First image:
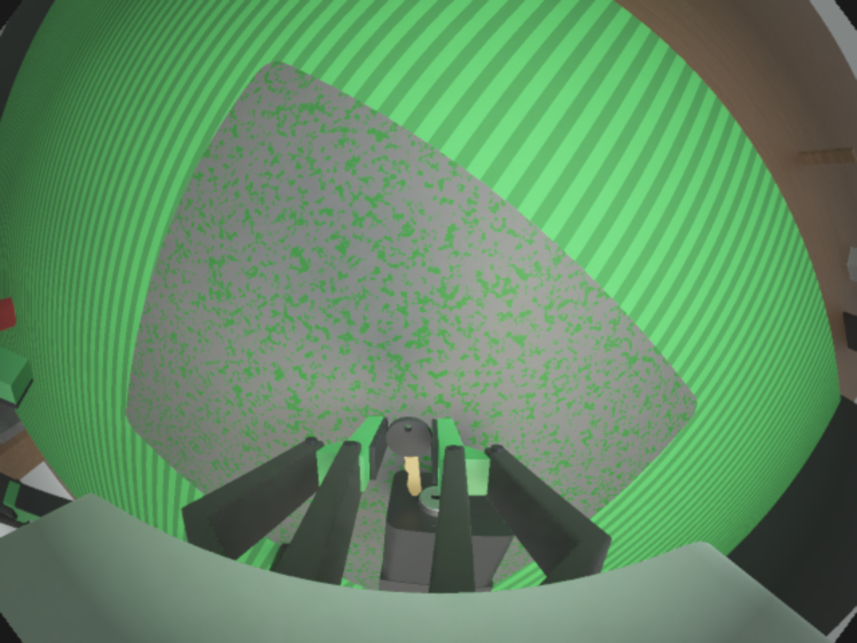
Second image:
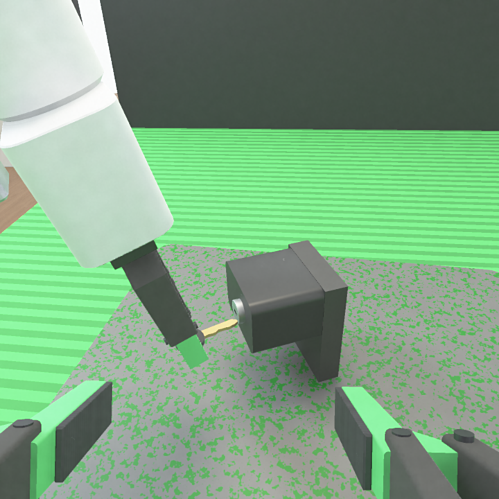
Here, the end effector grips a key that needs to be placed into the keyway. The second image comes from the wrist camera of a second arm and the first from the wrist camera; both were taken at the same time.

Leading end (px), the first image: (414, 494)
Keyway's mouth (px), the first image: (437, 497)
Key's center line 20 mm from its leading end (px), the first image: (412, 466)
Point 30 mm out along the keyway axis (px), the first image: (446, 456)
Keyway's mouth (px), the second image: (235, 312)
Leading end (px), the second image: (237, 321)
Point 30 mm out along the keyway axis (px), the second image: (197, 321)
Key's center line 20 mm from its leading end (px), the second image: (212, 331)
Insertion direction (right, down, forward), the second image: [0.95, -0.19, 0.24]
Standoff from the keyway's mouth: 2.3 mm
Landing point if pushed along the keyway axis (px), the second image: (240, 321)
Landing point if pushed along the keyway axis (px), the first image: (414, 496)
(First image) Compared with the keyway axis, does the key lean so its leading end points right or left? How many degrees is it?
10.3° right
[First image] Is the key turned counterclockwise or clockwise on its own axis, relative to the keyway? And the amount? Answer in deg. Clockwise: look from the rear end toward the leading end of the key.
Unclear from this view: probably between 4.0° clockwise and 33.0° counterclockwise. A closer look or another angle would help.
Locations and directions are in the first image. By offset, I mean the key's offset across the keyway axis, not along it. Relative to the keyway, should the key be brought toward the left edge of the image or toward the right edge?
It should be brought toward the right edge.
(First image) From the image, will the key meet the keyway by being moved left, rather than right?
No
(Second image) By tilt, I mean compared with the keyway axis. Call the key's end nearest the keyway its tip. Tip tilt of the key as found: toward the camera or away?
As found, the tip is tilted 7.4° away from the camera.
